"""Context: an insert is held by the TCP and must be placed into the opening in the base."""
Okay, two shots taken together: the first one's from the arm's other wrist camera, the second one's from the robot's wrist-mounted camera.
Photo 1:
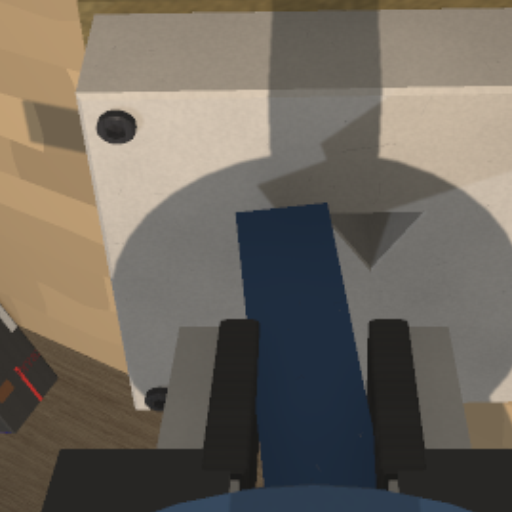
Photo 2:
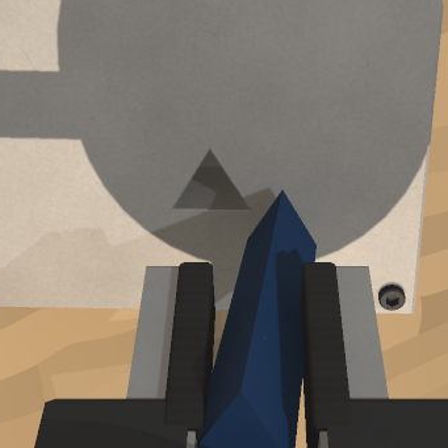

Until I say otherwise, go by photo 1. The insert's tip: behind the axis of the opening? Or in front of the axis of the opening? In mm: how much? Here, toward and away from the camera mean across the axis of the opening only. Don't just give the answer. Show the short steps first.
Photo 1: tip at x=282, y=225, opening at x=373, y=233
Photo 2: tip at x=282, y=224, opening at x=210, y=190
Let g be the gap along the axis, d the offset away from photo 1's camera, and s the offset to the right in photo 1
s ≈ -14.5 mm
In photo 1 it looks -2.3 mm out along the axis: 0.77 g + 0.64 d + 0.04 s = -2.3
In photo 2 it looks 4.5 mm out along the axis: 0.53 g - 0.83 d + 0.17 s = 4.5
Solving: g = 3.1 mm, d = -6.4 mm
Answer: 6.4 mm in front
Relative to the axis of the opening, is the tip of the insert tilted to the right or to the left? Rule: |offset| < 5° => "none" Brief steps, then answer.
Tip at x=282, y=225
30 mm back along its center line: x=308, y=399
If it were straight, that would be at x=282, y=401
The difference has a component of 26.3 px to the right
At about 7.49 px/mm, that's 26.3 / 7.49 = 3.5 mm
Its rear end leans asin(3.5 / 30) = 7° that way, so its tip points to the left
Answer: Left
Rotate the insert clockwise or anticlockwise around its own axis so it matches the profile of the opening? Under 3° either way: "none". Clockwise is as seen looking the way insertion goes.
none
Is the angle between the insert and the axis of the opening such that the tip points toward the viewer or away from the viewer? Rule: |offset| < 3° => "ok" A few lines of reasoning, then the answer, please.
If it were straight, the insert would be seen about 50° from end-on
It's seen about 50° from end-on
Its rear end leans 50 - 50 = 0°
Answer: ok
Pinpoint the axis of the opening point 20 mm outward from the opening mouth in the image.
x=382, y=340
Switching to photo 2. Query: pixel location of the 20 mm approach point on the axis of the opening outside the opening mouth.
x=200, y=250
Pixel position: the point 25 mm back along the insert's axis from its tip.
x=266, y=308
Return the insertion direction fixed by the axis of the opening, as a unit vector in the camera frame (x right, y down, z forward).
[0.02, -0.35, 0.94]
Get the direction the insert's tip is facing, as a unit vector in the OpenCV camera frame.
[0.14, -0.34, 0.93]
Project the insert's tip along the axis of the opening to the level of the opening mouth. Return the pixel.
x=281, y=216
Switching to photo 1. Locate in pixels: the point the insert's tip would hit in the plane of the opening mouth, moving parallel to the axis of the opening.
x=282, y=210
